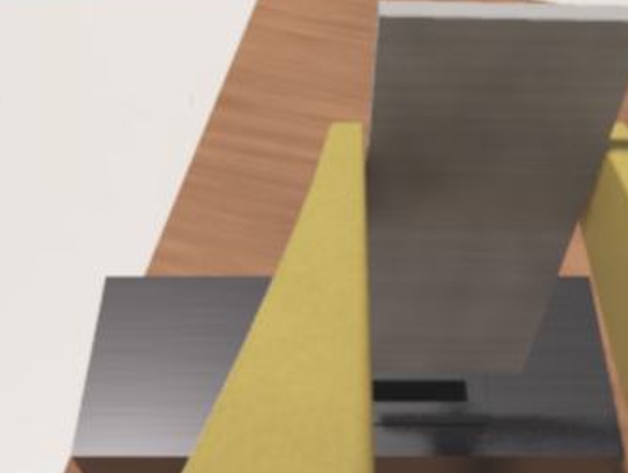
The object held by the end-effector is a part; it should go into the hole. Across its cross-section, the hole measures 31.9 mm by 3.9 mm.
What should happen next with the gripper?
Swing the part's top 3 deg to the near side, pivoting on its tip. Move the part 8 mm left and 2 mm to the far side. Then push it straight in.
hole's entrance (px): [386, 390]
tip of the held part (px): [435, 365]
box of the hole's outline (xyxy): [306, 380, 467, 401]
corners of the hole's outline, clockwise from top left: [307, 380], [466, 380], [467, 401], [306, 401]
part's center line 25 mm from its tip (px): [450, 299]
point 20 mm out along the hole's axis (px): [390, 352]
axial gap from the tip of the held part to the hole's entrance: 24 mm
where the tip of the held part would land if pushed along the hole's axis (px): [427, 410]
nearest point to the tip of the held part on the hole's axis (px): [390, 344]
